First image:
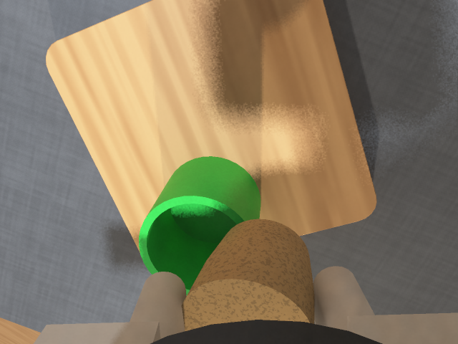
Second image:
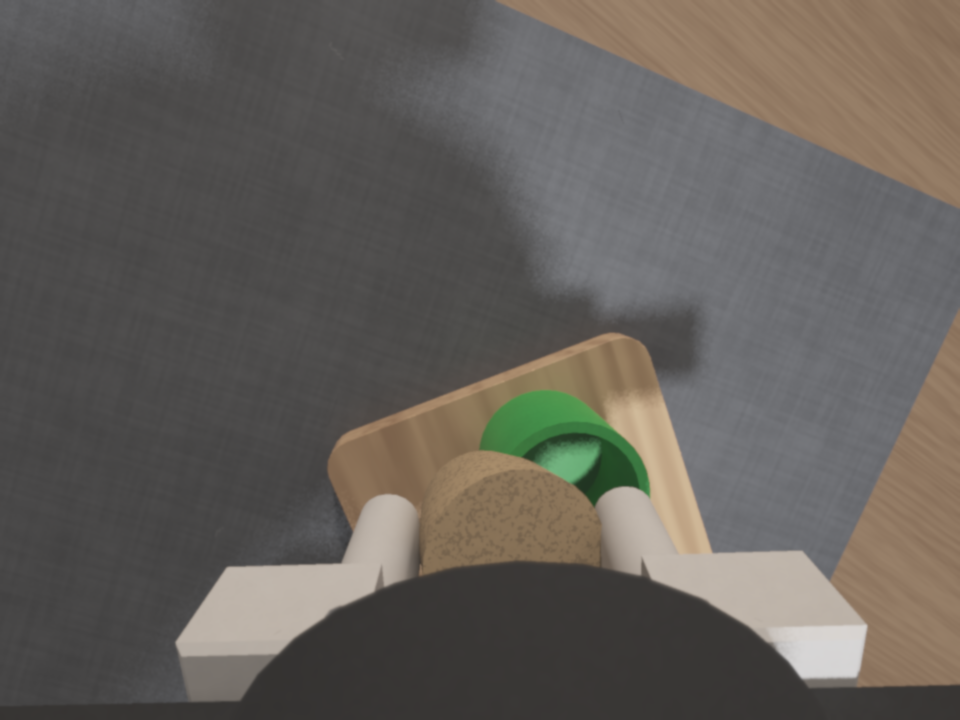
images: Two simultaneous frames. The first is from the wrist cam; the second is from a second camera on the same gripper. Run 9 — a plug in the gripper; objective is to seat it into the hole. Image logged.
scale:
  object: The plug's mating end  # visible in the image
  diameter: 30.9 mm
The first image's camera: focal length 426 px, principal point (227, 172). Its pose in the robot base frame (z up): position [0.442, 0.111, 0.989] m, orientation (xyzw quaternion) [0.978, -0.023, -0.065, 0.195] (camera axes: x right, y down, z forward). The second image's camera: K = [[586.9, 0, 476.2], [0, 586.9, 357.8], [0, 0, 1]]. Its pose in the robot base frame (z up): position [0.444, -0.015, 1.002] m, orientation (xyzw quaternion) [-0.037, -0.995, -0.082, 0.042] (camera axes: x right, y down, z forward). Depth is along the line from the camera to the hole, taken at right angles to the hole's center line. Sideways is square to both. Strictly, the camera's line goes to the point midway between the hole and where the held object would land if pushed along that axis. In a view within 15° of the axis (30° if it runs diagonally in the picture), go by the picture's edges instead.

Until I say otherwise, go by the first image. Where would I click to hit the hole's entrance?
(196, 249)

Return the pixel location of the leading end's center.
(264, 256)

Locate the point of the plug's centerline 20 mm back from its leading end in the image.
(251, 305)

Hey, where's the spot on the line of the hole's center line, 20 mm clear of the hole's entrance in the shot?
(182, 291)

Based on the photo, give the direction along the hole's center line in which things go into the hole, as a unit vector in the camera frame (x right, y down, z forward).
[0.12, -0.38, 0.92]

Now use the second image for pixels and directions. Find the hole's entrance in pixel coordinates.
(572, 499)

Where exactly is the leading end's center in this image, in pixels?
(480, 509)

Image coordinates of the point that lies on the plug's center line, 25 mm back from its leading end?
(511, 554)

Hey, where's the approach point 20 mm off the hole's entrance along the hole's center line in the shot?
(598, 540)

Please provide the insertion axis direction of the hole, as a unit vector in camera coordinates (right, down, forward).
[-0.09, -0.16, 0.98]

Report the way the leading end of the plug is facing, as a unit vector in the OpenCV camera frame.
[-0.21, -0.07, 0.98]

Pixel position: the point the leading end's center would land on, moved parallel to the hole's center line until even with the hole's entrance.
(480, 505)

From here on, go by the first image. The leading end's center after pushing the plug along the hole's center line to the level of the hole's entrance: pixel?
(265, 252)

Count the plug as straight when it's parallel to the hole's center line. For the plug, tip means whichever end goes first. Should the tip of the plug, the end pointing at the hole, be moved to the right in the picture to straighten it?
No

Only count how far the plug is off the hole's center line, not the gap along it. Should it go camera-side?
No.

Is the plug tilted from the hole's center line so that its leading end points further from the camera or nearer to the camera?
Nearer

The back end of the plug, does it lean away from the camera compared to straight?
Yes

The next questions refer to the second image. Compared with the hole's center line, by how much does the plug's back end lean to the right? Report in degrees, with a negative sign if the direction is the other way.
8.5
